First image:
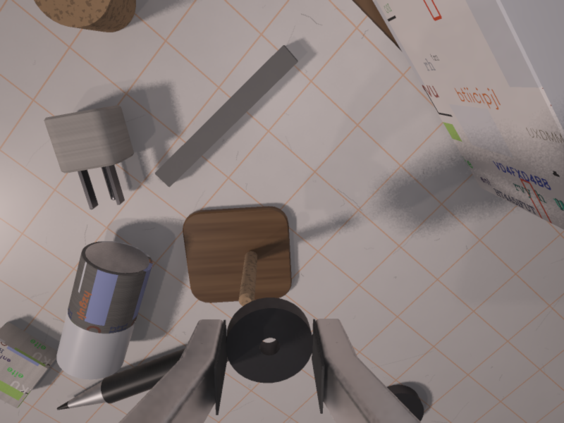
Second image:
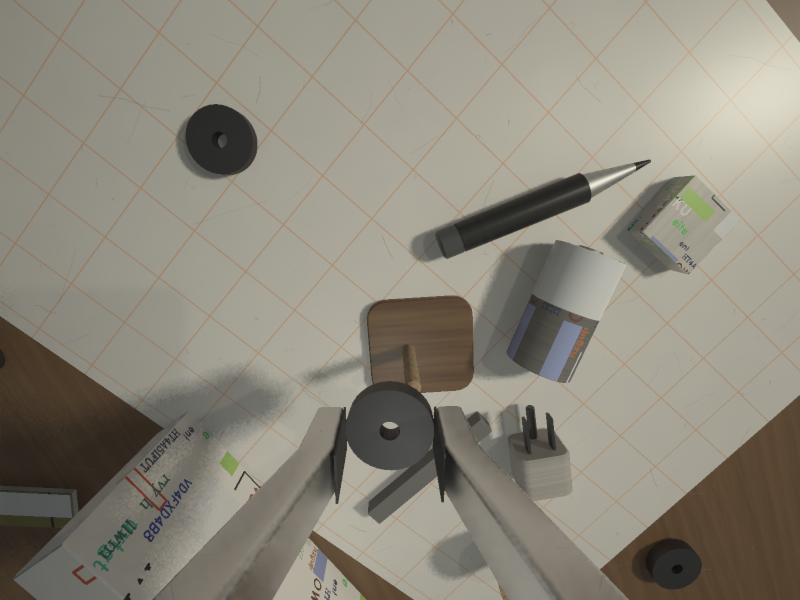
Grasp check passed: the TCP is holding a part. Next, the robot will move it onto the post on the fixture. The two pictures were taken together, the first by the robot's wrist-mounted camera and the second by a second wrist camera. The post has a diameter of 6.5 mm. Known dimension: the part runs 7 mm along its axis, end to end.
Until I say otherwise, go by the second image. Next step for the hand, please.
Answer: Swing the part's tail end 3.4° right, pivoting on its leading end. Move the part 9.3 mm right. Then guide it straight on.
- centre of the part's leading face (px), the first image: (268, 334)
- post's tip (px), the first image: (246, 301)
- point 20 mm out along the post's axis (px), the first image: (243, 329)
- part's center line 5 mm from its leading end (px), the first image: (269, 342)
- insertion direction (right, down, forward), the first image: [-0.03, -0.30, 0.95]
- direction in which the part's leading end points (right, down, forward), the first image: [-0.09, -0.30, 0.95]
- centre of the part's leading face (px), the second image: (390, 419)
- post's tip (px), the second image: (413, 389)
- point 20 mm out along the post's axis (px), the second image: (416, 413)
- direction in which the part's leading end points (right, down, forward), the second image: [0.03, -0.23, 0.97]
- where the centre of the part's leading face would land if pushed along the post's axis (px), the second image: (390, 390)
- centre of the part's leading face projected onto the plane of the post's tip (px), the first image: (268, 300)
